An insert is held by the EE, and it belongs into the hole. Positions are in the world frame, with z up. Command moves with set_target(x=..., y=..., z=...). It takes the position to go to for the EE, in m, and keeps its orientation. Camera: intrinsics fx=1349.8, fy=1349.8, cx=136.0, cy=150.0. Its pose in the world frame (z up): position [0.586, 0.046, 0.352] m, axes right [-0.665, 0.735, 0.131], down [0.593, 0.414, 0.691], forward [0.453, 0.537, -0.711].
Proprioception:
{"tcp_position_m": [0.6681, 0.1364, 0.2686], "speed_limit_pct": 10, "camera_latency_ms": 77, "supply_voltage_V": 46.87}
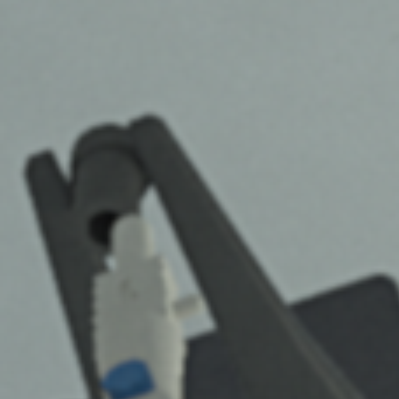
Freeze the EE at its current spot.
set_target(x=0.6681, y=0.1364, z=0.2686)

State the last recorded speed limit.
10%

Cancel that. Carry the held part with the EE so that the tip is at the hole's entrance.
set_target(x=0.6755, y=0.1392, z=0.2607)
